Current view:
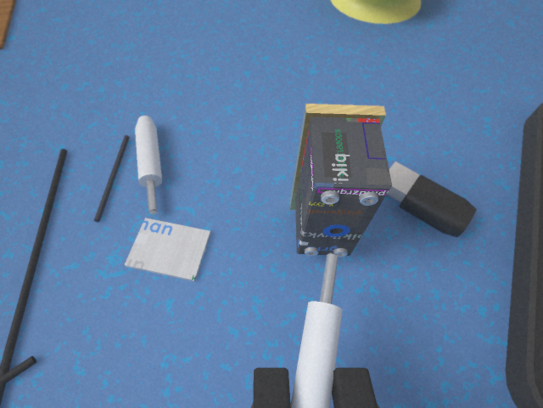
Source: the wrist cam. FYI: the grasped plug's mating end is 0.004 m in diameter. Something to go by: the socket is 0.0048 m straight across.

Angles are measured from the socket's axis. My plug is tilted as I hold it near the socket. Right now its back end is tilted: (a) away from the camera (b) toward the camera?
a

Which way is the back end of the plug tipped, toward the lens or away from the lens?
Away from the lens

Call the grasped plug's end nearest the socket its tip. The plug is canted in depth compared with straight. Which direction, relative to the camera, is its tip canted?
Toward the camera

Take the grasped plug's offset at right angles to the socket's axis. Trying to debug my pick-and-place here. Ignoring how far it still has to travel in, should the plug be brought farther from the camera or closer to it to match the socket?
Farther

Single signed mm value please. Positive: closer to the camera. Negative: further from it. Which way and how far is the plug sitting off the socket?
3

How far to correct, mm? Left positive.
-2 mm

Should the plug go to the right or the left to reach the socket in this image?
The right

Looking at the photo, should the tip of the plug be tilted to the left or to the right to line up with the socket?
To the left.
